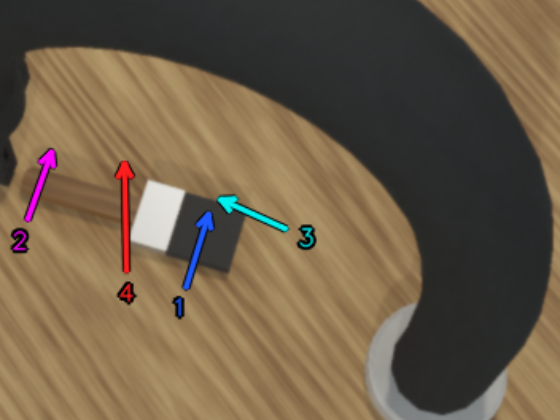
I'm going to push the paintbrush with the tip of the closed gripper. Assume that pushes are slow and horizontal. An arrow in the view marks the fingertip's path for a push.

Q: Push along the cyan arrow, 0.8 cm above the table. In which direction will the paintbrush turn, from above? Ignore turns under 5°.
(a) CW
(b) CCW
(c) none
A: b
